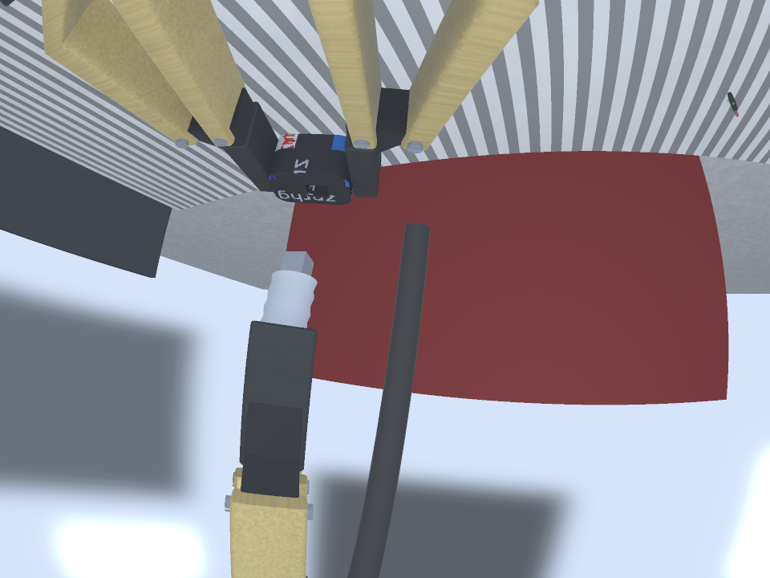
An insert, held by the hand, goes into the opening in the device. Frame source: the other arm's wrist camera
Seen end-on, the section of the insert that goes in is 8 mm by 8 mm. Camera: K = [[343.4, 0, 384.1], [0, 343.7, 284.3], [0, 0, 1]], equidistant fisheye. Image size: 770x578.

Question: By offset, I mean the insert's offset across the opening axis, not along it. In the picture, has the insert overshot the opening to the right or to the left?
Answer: It has overshot to the left.
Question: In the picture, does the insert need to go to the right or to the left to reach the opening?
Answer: It needs to go to the right.
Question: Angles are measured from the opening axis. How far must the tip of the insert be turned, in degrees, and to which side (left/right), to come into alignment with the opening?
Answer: 4 degrees, left
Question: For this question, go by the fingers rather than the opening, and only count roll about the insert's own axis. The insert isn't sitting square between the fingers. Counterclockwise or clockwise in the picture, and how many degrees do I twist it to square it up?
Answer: Clockwise, 27°
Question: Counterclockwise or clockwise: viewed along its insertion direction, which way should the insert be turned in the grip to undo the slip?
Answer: It should be turned clockwise in the grip.
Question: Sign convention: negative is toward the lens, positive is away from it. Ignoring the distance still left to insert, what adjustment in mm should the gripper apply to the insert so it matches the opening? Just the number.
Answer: 4.7
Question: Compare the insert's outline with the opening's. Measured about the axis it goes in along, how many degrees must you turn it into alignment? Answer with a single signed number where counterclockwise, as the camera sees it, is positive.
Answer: -12 degrees
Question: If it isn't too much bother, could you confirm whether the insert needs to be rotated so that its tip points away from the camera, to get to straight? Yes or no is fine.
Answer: No
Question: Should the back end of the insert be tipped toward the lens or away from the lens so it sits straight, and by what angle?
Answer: Away from the lens, 8°
